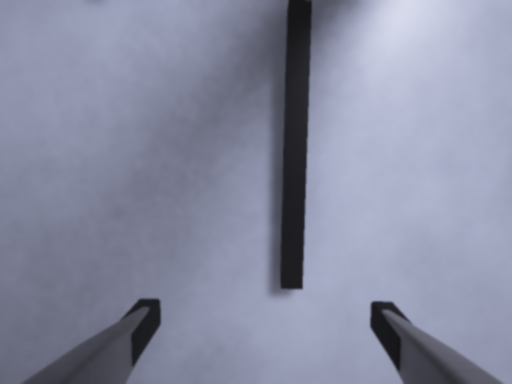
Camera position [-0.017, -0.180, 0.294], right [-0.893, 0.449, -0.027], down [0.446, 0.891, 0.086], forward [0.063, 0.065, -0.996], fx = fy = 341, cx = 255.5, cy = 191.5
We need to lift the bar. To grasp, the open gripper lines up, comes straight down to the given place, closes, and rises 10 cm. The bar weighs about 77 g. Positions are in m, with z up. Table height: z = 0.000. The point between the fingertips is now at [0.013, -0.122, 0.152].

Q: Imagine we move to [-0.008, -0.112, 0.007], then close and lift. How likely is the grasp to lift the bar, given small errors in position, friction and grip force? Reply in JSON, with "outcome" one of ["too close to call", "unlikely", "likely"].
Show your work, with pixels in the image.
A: Open fingertips: [238, 237] and [344, 238]
Their height above the table: 0.007 m
Way in: clear.
The fingers overlap it by 0.014 m from their tips.
Width at the pads: 0.017 m
Once gripped, the pads press on it head-on.
Weight: about 77 g
Center of mass: [294, 150], 0.075 m horizontally from the middle of where it's gripped
The pads can hold that.
Answer: {"outcome": "likely"}

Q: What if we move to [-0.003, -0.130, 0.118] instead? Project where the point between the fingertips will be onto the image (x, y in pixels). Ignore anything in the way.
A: [284, 258]

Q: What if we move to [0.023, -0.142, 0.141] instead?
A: [225, 274]
